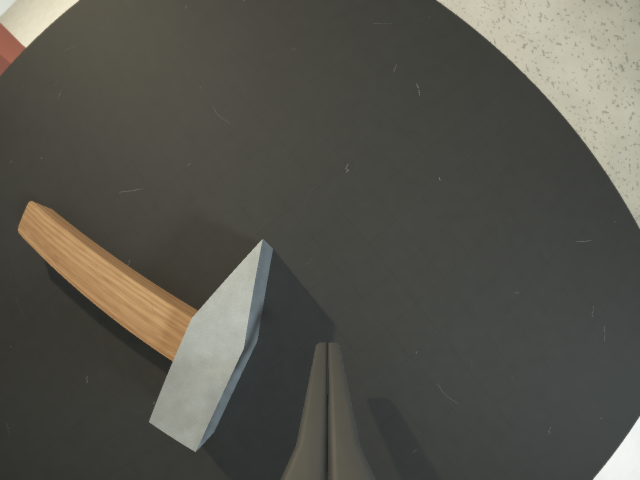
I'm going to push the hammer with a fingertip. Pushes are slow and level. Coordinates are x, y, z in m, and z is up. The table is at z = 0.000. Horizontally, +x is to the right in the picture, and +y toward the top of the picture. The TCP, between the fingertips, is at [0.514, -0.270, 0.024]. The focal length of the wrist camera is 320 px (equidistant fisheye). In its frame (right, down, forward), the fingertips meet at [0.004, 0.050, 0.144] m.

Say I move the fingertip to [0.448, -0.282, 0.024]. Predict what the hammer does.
It slides along with almost no turn.

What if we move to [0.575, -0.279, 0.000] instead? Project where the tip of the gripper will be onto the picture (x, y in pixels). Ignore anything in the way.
[436, 351]

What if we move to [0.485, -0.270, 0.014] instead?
[270, 342]

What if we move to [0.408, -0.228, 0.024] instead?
[132, 255]
